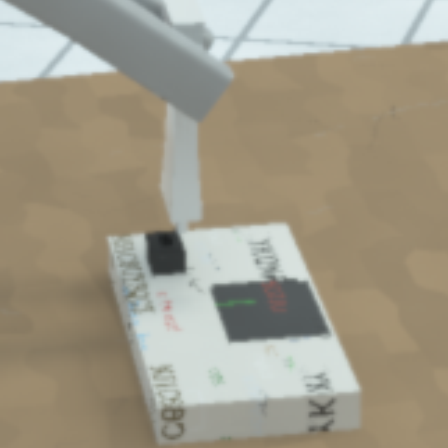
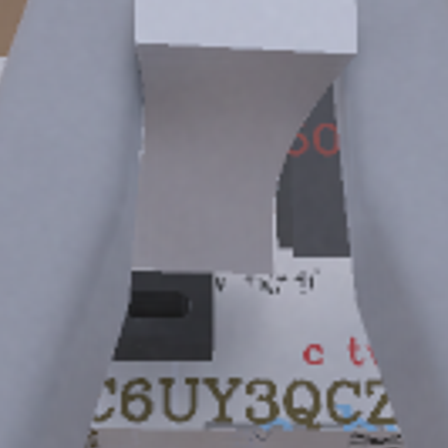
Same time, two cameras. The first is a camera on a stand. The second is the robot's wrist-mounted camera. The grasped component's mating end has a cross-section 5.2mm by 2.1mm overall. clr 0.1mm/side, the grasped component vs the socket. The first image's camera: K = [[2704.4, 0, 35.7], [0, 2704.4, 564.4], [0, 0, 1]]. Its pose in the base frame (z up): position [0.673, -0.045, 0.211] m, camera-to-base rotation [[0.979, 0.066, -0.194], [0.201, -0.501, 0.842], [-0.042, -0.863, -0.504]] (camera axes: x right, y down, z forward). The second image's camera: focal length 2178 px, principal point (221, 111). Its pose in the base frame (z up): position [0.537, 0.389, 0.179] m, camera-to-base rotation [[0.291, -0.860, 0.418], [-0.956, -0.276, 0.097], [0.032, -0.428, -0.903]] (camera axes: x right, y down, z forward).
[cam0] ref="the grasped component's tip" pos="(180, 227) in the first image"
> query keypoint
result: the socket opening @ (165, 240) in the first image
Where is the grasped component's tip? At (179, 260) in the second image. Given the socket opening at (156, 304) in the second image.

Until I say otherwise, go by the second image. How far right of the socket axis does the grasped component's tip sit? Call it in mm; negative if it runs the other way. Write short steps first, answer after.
Bottom at (179, 260), socket at (156, 304)
Gap along the axis ≈ 3.1 mm
Pushed straight in, it lands at (178, 274)
Its miss has a component of 21.3 px right
Scale that way ≈ 12.25 px/mm
Offset = 21.3 / 12.25 = 1.7 mm
Answer: 1.7

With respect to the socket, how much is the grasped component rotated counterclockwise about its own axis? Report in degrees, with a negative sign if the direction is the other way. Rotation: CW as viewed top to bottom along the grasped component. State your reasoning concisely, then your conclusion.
Across its bottom, its midline runs from (146, 259) to (211, 262)
Matched to the socket, that would run from (146, 259) to (211, 262)
So it's rolled about 0°
Answer: 0

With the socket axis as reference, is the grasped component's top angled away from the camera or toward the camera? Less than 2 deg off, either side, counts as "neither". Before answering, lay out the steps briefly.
Bottom at (179, 260)
30 mm back along its center line: (222, 97)
If it were straight, that would be at (185, 101)
The difference has a component of 5.1 px away from the camera
At about 13.1 px/mm, that's 5.1 / 13.1 = 0.4 mm
Its top leans asin(0.4 / 30) = 1° that way, so its bottom points toward the camera
Answer: neither

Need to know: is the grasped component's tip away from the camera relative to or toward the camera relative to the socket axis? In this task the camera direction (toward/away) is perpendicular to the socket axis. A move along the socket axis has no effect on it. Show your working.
The second image: bottom at (179, 260), socket at (156, 304)
The first image: bottom at (180, 227), socket at (165, 240)
Let g be the gap along the axis, d the offset away from the second image's camera, and s the offset to the right in the second image
s ≈ 1.7 mm
In the second image it looks 3.6 mm out along the axis: 0.35 g + 0.94 d - 0.01 s = 3.6
In the first image it looks 2.3 mm out along the axis: 0.92 g + 0.04 d - 0.4 s = 2.3
Solving: g = 3.1 mm, d = 2.7 mm
Answer: away

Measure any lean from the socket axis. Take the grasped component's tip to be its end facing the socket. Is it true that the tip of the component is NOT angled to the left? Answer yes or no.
no

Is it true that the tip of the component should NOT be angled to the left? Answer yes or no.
yes
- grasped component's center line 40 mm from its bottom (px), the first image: (182, 21)
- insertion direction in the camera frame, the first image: [0.04, 0.86, 0.50]
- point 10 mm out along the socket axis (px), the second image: (157, 259)
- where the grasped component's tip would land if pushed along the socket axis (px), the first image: (181, 242)
